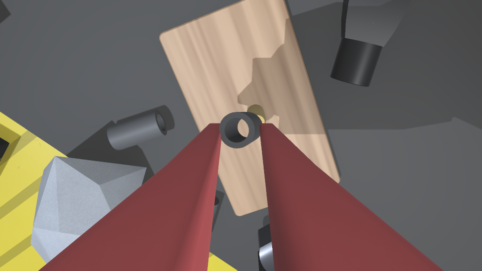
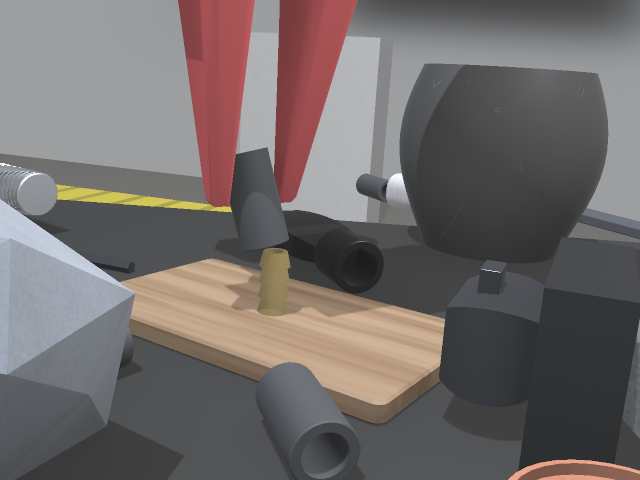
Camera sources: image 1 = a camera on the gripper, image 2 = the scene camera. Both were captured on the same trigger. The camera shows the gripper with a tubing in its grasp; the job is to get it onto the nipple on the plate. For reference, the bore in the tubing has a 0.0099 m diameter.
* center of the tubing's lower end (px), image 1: [247, 127]
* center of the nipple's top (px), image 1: [257, 122]
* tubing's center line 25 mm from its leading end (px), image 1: [237, 129]
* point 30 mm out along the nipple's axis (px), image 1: [260, 142]
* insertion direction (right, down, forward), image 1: [0.00, -0.31, 0.95]
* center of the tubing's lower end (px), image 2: [265, 245]
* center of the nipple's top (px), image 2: [275, 251]
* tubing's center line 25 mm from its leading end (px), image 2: [245, 162]
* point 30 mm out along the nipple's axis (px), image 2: [280, 151]
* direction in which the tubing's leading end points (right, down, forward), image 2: [0.22, 0.97, 0.14]
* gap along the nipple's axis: 2.6 mm
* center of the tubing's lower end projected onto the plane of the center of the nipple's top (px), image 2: [265, 253]
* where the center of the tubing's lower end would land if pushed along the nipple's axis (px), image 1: [247, 125]
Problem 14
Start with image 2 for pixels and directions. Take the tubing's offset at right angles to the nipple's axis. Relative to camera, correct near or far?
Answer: Far
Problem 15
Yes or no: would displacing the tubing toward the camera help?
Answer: No
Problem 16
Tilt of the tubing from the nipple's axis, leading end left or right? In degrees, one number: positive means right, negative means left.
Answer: 15.9
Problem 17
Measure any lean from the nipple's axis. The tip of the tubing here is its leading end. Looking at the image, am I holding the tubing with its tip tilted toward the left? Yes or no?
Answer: No
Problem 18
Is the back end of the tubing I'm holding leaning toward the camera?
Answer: No.
